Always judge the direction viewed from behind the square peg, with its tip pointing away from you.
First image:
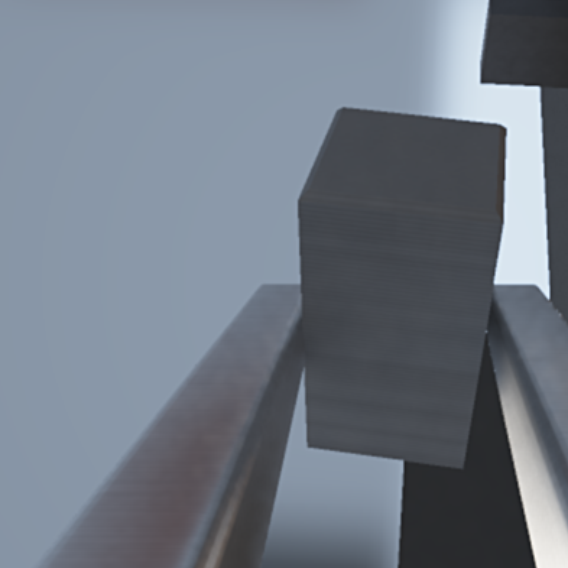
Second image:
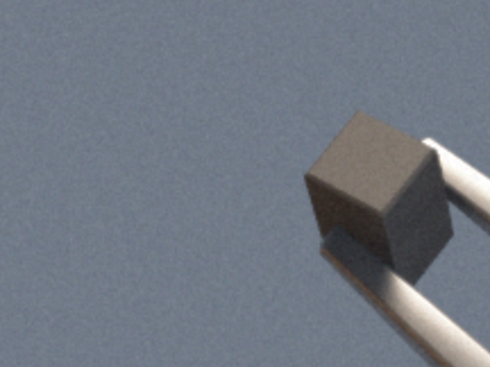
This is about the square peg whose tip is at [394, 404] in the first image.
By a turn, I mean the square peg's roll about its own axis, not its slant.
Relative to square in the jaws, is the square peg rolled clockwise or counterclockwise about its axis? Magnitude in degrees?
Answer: Clockwise, 7 degrees
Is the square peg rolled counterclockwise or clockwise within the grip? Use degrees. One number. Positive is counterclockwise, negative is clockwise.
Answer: -7
